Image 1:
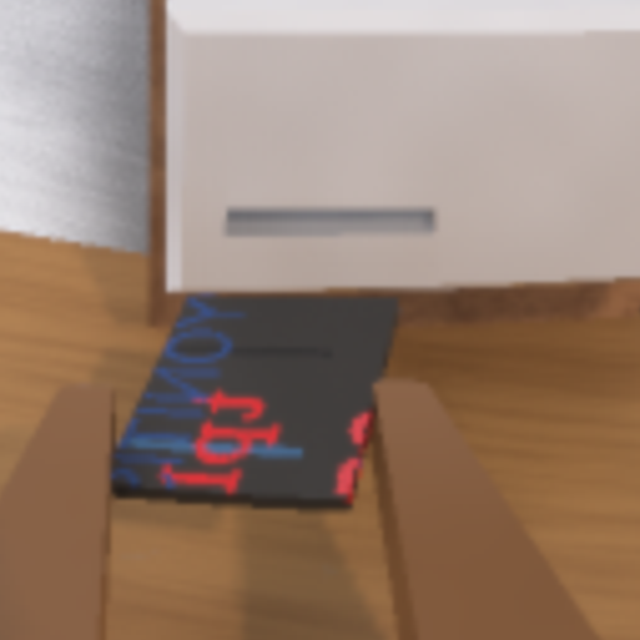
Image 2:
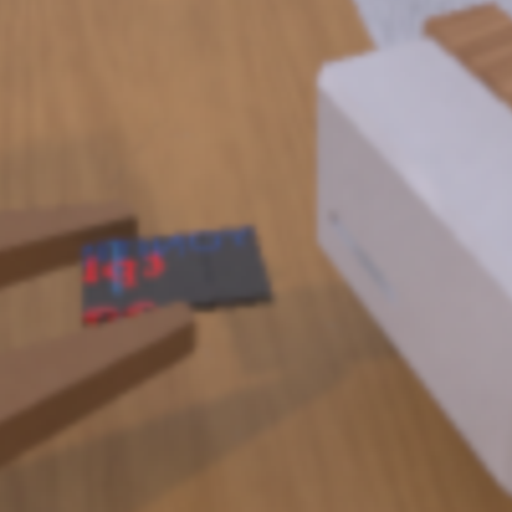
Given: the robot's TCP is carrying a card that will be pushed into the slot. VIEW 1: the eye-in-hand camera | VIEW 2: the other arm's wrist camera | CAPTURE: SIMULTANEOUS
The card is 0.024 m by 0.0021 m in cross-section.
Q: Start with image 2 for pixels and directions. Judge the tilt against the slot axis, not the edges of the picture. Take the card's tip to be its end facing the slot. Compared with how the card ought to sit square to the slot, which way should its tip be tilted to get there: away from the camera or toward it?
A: Away from the camera
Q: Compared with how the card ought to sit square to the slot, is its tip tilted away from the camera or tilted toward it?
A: Toward it
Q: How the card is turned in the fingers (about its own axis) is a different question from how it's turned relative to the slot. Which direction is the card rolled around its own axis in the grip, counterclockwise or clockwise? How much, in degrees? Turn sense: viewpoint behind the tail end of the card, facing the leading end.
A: 9.3 degrees counterclockwise
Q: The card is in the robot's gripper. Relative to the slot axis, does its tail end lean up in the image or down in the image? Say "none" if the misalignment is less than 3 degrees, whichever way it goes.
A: Up
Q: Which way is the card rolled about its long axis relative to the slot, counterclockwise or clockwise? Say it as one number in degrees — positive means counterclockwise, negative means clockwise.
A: 9.9
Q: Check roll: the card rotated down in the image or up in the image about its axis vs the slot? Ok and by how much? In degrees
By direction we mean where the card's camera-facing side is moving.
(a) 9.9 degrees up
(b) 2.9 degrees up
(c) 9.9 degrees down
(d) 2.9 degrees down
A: a
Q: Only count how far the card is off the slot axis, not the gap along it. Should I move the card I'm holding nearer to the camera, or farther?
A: I should move it nearer.
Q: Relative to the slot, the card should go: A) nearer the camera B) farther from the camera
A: A
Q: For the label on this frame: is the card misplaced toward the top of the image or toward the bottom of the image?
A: Top
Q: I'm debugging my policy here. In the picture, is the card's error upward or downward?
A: Upward
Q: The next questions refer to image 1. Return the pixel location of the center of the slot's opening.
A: (331, 222)
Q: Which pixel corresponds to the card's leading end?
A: (292, 303)
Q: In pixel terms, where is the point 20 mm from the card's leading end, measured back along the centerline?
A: (251, 419)
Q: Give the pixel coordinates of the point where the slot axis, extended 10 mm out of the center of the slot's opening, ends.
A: (339, 271)
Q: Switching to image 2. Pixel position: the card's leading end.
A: (263, 262)
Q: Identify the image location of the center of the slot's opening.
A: (361, 256)
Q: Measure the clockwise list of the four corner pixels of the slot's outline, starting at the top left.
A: (329, 208), (397, 292), (396, 309), (329, 224)
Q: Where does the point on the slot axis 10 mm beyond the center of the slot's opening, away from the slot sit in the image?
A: (310, 272)
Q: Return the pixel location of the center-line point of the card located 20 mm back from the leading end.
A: (150, 275)
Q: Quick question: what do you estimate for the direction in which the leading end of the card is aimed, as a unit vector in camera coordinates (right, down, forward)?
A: [0.99, -0.12, 0.11]
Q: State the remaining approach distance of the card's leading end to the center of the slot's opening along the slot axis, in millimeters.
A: 16.5 mm
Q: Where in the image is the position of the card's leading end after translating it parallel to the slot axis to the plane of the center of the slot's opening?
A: (346, 236)
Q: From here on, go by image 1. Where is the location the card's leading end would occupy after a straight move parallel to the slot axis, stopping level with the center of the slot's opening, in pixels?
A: (283, 221)
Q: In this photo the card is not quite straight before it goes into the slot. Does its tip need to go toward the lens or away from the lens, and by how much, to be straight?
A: Toward the lens, 2.5°
